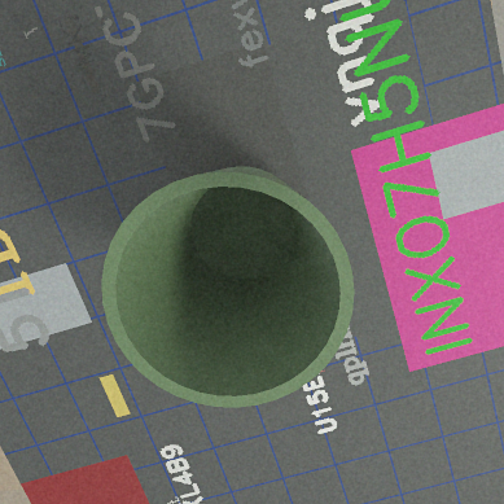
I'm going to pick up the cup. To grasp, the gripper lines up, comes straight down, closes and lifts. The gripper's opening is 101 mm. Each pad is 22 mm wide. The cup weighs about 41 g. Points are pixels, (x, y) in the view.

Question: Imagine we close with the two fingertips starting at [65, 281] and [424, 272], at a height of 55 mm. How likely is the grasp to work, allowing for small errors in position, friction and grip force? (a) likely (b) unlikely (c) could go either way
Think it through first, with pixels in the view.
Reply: Way in: clear.
The fingers overlap it by 17 mm from their tips.
Width at the pads: 62 mm
Once gripped, the pads press on it head-on.
Weight: about 41 g
Center of mass: [237, 253], 1 mm horizontally from the middle of where it's gripped
The pads can hold that.
Answer: a
